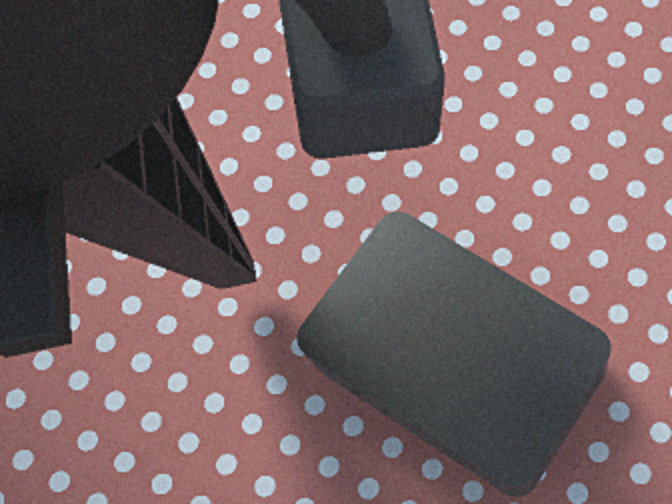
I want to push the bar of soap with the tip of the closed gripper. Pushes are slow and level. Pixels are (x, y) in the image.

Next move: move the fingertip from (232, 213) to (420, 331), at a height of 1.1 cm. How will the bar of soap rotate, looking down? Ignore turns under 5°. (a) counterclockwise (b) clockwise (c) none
c
